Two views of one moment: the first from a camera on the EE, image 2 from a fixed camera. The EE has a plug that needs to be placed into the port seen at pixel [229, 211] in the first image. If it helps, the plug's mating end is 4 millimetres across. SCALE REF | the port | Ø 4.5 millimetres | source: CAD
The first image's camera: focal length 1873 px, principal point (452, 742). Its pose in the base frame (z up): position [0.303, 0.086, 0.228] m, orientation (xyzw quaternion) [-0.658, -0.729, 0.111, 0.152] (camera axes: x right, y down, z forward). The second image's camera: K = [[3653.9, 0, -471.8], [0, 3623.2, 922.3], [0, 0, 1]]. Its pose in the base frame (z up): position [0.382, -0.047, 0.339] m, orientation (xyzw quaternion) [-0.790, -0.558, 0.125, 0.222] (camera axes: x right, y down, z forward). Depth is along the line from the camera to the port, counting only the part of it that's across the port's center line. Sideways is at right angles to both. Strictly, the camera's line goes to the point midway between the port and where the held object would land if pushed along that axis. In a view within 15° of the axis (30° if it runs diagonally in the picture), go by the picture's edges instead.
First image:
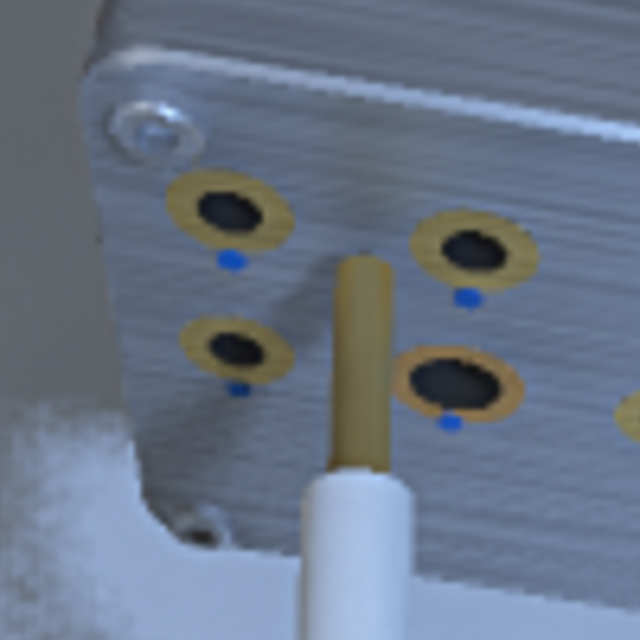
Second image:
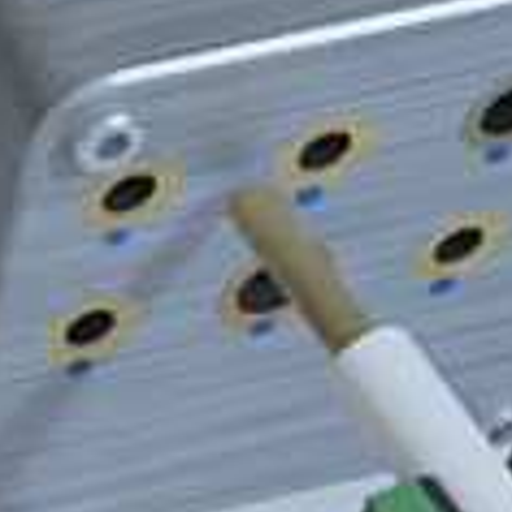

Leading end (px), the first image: (364, 266)
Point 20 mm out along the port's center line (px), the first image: (172, 471)
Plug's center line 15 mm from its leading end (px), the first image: (359, 458)
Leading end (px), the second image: (244, 196)
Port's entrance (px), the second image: (129, 193)
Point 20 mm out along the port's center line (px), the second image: (230, 391)
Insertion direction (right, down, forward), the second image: [-0.30, -0.84, 0.45]
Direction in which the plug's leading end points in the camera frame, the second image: [-0.42, -0.79, 0.45]
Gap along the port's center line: 2 mm
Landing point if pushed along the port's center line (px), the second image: (236, 181)
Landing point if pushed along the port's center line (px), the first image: (368, 247)
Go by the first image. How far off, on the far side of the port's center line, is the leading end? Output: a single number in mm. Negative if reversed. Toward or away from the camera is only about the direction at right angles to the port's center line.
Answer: 0
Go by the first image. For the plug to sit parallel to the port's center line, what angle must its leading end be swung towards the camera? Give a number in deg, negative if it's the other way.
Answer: 3
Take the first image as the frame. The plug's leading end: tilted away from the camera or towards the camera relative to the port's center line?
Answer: Away
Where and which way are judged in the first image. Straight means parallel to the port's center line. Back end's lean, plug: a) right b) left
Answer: a
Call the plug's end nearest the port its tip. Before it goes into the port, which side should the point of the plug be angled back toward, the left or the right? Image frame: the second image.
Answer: It should be angled back toward the right.
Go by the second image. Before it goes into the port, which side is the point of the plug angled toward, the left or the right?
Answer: It's angled toward the left.
